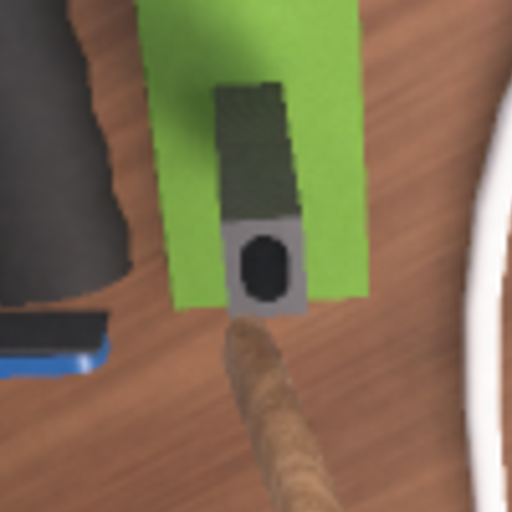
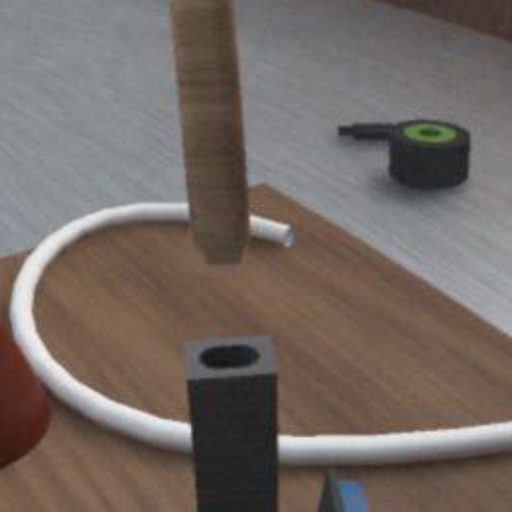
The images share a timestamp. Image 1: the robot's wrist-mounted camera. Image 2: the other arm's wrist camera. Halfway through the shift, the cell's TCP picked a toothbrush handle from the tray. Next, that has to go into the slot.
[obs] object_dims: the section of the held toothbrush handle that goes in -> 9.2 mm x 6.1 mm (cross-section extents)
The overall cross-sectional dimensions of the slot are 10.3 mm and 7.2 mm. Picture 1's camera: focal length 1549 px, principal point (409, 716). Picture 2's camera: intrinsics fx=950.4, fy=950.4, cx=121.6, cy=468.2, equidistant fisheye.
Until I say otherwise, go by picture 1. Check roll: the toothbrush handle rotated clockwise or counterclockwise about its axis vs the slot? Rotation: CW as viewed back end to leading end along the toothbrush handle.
Clockwise

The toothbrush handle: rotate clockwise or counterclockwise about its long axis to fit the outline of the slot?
Counterclockwise

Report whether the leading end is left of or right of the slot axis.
Left

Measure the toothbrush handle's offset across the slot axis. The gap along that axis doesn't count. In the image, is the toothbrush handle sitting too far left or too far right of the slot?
Left

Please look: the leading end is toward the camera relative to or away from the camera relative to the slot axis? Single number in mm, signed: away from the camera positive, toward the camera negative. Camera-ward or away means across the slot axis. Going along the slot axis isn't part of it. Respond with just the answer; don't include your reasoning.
-0.3

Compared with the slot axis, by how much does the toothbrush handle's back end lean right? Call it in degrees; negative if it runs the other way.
+8
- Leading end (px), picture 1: (241, 333)
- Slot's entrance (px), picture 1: (265, 269)
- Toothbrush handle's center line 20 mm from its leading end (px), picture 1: (268, 404)
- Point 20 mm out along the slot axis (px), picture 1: (271, 332)
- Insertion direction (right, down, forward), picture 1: [-0.11, -0.65, 0.75]
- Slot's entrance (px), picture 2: (229, 356)
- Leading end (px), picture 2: (222, 261)
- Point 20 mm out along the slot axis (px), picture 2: (223, 250)
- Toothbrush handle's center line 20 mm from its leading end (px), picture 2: (213, 133)
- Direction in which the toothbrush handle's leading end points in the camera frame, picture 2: [0.11, 0.85, 0.52]
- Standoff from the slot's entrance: 20.2 mm
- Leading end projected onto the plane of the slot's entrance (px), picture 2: (229, 370)
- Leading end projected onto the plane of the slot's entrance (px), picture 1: (237, 269)
